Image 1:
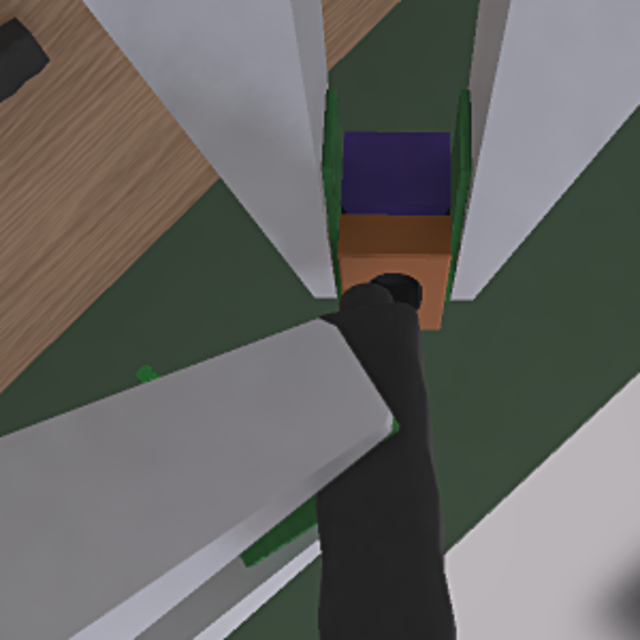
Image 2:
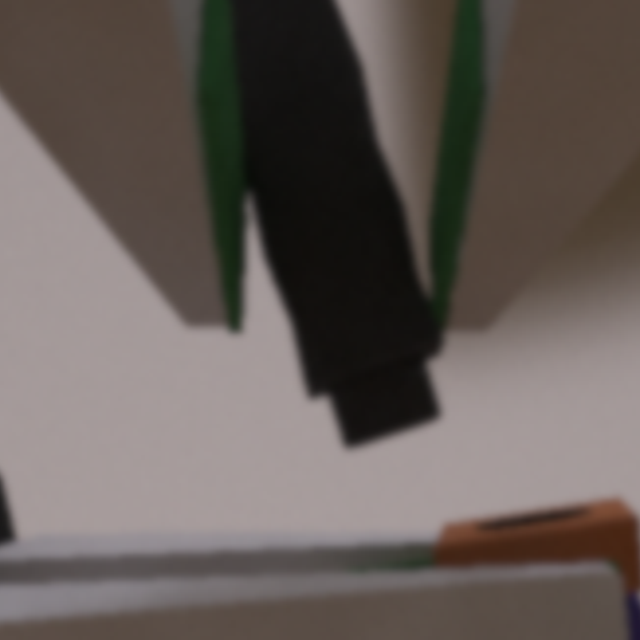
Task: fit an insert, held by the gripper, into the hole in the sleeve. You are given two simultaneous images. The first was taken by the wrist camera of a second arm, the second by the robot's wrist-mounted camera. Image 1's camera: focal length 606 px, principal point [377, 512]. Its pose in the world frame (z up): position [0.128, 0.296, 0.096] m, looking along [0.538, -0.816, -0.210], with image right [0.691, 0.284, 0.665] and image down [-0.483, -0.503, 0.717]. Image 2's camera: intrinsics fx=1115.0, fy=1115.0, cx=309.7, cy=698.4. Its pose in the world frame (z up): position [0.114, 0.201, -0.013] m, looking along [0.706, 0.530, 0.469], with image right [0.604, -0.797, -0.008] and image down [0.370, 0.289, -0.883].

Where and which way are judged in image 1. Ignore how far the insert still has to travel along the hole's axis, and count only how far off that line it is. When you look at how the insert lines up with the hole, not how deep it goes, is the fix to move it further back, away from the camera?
Yes

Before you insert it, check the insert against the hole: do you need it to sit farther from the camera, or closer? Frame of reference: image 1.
Farther

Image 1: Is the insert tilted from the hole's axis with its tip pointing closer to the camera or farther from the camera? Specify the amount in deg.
10° farther

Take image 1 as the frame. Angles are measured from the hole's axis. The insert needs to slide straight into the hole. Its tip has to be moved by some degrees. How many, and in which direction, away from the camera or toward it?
10 degrees, toward the camera.

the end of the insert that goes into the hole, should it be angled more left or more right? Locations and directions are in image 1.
right

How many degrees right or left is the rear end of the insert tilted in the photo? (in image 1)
5° right.

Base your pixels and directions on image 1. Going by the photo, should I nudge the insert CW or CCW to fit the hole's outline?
Nudge it 9° CW.
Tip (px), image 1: [367, 309]
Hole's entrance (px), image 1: [393, 296]
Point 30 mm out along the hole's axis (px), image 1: [389, 478]
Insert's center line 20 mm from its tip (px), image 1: [377, 437]
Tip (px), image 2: [393, 433]
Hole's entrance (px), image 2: [532, 519]
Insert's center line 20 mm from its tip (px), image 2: [328, 223]
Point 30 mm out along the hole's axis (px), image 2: [492, 191]
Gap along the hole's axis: 1.04 cm
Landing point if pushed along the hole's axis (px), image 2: [409, 541]
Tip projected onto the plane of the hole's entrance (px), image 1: [370, 243]

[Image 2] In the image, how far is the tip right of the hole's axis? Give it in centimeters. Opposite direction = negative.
-1.20

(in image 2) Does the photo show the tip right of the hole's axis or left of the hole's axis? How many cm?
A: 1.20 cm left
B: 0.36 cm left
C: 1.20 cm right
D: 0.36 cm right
A
